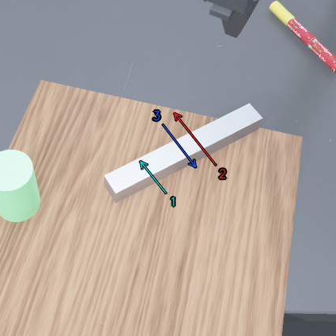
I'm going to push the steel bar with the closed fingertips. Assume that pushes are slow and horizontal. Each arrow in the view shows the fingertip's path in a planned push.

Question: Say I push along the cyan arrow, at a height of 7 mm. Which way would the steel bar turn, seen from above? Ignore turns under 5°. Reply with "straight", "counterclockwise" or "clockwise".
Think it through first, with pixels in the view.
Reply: The push goes from (165, 193) to (140, 161).
In the view, it goes mostly up.
The center of mass is at (185, 151).
The push's line passes left of the center of mass.
Pushing up, left of the center of mass, turns it clockwise.
Answer: clockwise
